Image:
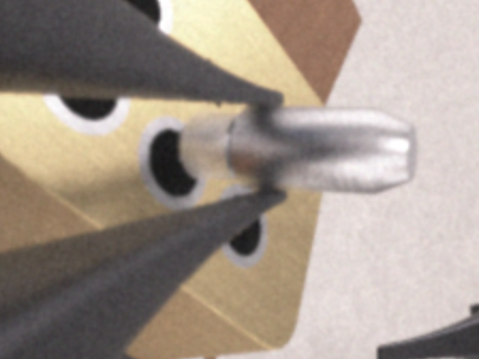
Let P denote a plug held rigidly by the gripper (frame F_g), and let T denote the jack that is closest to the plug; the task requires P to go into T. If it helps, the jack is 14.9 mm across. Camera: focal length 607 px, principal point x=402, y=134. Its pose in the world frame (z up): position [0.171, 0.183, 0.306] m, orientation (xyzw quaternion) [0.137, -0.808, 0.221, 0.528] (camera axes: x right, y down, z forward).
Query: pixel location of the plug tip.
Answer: x=190, y=144
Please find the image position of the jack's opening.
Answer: x=174, y=162
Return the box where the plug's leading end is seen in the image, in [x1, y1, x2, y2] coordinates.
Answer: [177, 122, 202, 167]
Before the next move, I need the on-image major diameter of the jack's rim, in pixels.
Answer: 71 px
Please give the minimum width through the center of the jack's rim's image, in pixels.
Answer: 49 px
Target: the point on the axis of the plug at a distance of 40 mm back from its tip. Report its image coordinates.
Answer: x=370, y=150
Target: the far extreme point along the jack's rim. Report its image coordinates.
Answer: x=197, y=156
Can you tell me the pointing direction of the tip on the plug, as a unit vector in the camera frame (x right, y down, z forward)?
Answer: [-0.98, -0.03, 0.21]
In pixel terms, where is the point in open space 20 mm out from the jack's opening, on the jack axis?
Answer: x=254, y=143
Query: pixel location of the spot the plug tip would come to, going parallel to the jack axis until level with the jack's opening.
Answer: x=185, y=146
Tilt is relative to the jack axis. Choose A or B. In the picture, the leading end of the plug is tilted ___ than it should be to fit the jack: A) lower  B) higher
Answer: B
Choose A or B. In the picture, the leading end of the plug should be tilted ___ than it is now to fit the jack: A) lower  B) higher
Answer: A
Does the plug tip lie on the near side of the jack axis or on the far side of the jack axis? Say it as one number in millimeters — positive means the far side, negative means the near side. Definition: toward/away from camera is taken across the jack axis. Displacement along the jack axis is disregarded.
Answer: +4
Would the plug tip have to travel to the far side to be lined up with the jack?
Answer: No
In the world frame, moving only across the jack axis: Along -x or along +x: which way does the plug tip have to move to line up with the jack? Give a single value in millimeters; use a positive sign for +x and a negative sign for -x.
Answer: +2
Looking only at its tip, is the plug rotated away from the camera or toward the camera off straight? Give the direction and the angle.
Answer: Toward the camera, 6°
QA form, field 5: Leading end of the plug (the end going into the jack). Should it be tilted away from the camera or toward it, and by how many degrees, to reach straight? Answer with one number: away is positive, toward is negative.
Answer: 6°
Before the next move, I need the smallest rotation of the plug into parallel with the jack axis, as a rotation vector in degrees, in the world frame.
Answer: [8, 14, 0]
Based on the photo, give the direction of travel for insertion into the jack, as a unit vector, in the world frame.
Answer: [0.00, 0.00, -1.00]
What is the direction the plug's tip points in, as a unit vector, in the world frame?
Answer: [0.24, -0.14, -0.96]
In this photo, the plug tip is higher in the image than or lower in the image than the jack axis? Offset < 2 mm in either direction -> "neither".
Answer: Higher
